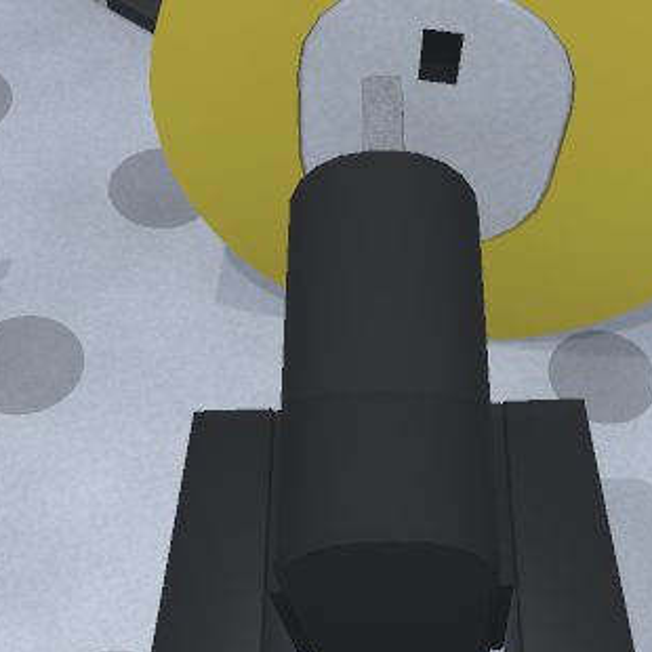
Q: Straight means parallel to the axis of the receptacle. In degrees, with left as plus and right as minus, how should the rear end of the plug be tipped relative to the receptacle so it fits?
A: +6°
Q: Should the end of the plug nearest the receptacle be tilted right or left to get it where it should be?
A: right
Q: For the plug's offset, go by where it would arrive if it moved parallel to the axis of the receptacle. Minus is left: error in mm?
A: -4.3 mm
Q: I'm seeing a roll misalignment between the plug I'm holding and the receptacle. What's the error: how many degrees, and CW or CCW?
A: 7° CCW
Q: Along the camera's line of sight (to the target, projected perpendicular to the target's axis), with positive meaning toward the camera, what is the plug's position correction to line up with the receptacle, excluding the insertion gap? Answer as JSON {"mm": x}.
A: {"mm": -1.4}
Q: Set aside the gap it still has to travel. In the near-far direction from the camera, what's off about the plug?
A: It's too near the camera.
